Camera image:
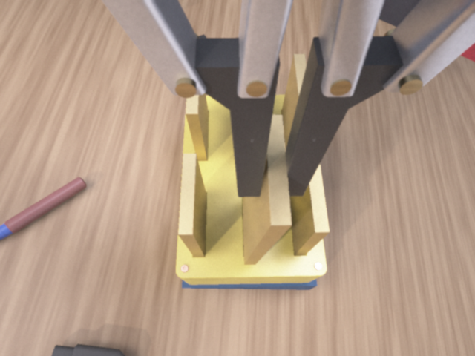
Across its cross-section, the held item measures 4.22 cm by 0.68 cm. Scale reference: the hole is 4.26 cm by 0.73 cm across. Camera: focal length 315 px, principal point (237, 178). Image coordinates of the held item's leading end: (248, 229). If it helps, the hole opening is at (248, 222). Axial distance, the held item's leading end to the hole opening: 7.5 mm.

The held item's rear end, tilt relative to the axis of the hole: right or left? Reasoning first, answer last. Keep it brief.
Tip at (248, 229)
50 mm back along its center line: (260, 203)
If it were straight, that would be at (252, 201)
The difference has a component of 8.2 px right
At about 2.14 px/mm, that's 8.2 / 2.14 = 3.8 mm
Its rear end leans asin(3.8 / 50) = 4° that way, so its tip points left
So: Right

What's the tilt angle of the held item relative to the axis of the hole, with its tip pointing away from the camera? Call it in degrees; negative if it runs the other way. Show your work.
If it were straight, the held item would be seen about 15° from end-on
It's seen about 15° from end-on
Its rear end leans 15 - 15 = 0°
So: 0

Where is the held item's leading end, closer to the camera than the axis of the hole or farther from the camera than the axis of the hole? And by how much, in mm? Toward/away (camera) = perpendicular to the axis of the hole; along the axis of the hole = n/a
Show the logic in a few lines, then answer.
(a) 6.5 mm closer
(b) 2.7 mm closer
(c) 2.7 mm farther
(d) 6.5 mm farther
Tip at (248, 229), hole at (248, 222)
Gap along the axis ≈ 7.5 mm
Pushed straight in, it lands at (248, 232)
Its miss has a component of 9.9 px closer to the camera
Scale that way ≈ 1.53 px/mm
Offset = 9.9 / 1.53 = 6.5 mm
So: a

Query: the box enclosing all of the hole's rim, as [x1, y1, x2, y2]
[242, 191, 255, 256]

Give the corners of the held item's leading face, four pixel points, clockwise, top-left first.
(242, 196), (253, 196), (255, 264), (244, 264)

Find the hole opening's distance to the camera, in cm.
20.4 cm

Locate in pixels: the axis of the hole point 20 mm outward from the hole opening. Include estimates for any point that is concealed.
(249, 212)

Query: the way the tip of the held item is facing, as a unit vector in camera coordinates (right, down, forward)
[-0.07, 0.39, 0.92]
